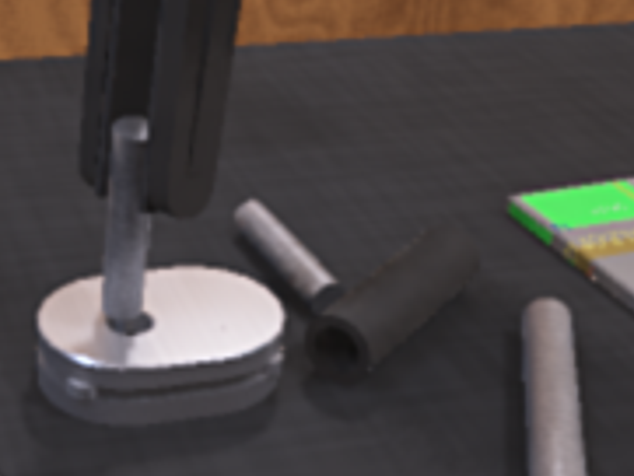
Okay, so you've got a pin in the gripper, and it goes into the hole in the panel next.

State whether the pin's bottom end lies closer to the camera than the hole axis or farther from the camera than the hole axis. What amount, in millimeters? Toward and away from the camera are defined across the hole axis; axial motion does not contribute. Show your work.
Tip at (121, 307), hole at (130, 321)
Gap along the axis ≈ 0.5 mm
Pushed straight in, it lands at (121, 310)
Its miss has a component of 11.2 px farther from the camera
Scale that way ≈ 2.9 px/mm
Offset = 11.2 / 2.9 = 3.9 mm
Answer: 3.9 mm farther
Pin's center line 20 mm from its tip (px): (128, 214)
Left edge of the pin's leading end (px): (100, 306)
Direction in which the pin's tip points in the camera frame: [-0.06, 0.80, 0.59]
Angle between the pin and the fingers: 18 degrees
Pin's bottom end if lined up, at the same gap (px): (130, 319)
